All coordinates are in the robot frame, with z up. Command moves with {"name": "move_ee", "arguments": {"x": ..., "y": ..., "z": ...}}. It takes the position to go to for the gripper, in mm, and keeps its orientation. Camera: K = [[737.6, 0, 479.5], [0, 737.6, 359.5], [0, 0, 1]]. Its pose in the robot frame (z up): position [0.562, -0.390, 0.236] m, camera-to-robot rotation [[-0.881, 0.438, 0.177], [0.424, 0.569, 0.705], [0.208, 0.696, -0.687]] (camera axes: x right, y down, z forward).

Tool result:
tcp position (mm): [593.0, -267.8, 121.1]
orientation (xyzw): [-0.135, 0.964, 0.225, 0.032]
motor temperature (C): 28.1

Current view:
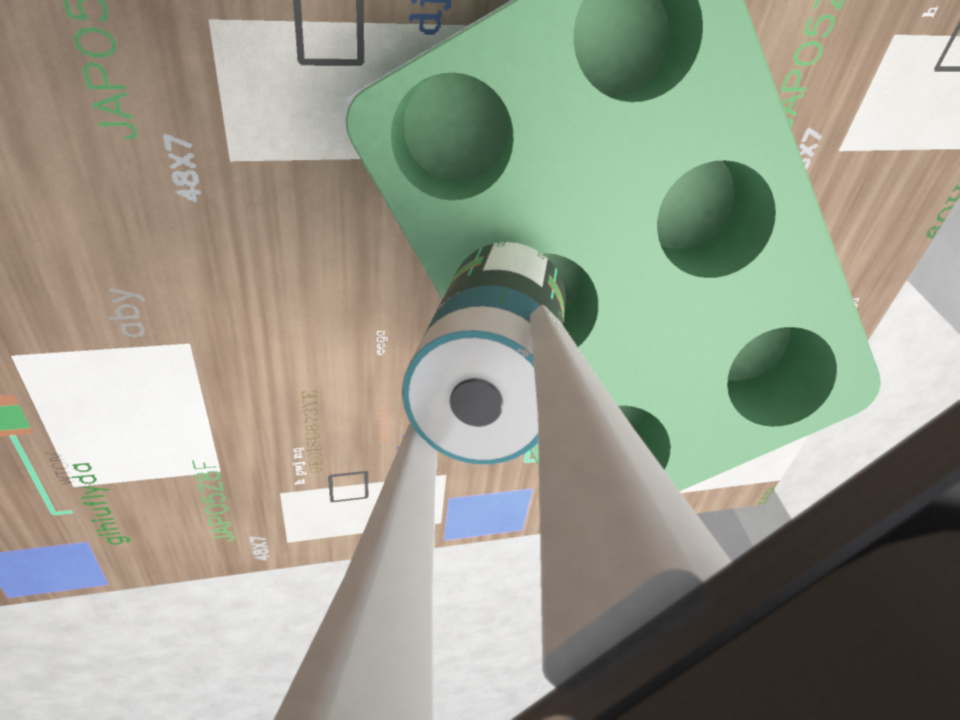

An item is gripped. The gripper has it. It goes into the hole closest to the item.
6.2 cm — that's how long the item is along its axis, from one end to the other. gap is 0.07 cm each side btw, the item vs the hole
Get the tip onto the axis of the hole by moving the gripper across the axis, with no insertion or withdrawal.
{"name": "move_ee", "arguments": {"x": 586.6, "y": -257.7, "z": 126.1}}
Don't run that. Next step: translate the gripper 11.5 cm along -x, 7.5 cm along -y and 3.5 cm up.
{"name": "move_ee", "arguments": {"x": 478.0, "y": -342.8, "z": 156.1}}
